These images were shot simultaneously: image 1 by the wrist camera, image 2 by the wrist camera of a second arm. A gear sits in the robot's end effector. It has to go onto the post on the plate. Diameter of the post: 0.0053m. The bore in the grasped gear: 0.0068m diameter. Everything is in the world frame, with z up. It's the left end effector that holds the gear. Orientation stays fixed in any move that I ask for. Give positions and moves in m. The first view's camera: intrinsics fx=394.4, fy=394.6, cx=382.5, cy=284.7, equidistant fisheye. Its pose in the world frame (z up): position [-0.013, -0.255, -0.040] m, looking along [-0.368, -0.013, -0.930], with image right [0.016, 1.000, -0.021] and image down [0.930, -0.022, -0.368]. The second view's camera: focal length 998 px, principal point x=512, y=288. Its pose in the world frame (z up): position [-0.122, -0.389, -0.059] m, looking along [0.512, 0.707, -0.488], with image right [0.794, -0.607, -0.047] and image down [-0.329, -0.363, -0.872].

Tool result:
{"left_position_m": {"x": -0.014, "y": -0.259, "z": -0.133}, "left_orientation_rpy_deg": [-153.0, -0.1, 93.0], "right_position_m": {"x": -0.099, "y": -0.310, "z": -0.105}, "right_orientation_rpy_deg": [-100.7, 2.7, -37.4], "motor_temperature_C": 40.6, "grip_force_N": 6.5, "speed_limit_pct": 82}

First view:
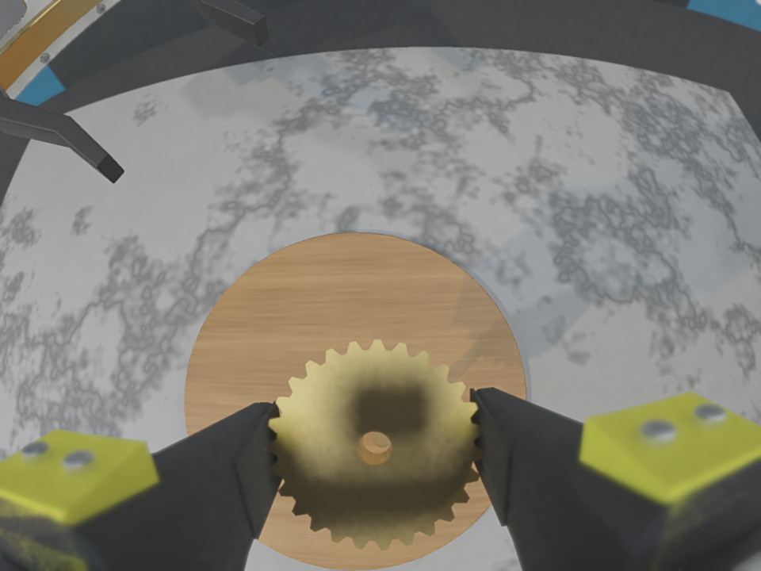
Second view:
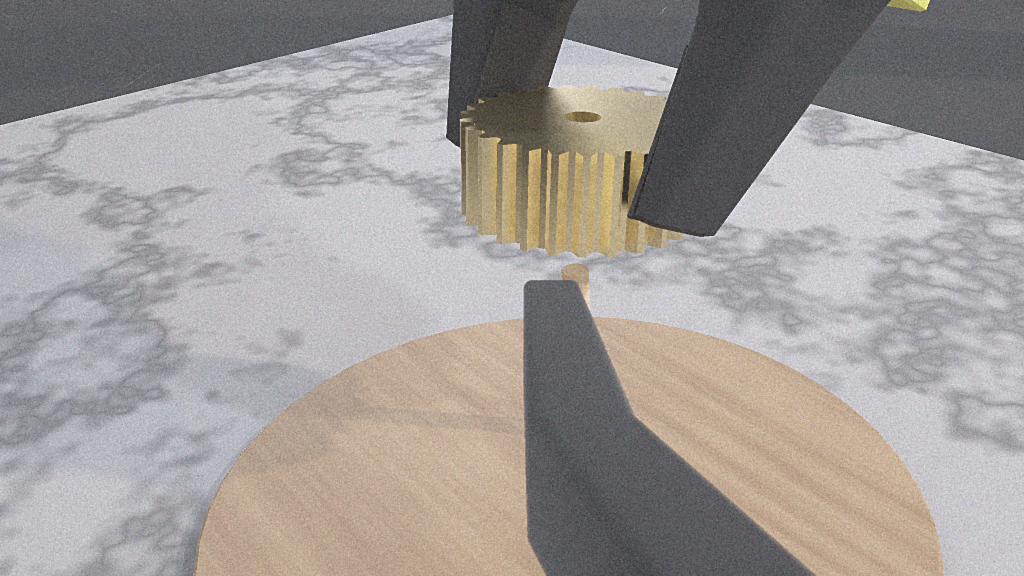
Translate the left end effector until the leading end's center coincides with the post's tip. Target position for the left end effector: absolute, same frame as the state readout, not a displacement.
{"x": -0.014, "y": -0.258, "z": -0.146}
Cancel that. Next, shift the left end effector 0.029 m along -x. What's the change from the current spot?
{"x": -0.029, "y": 0.000, "z": 0.000}
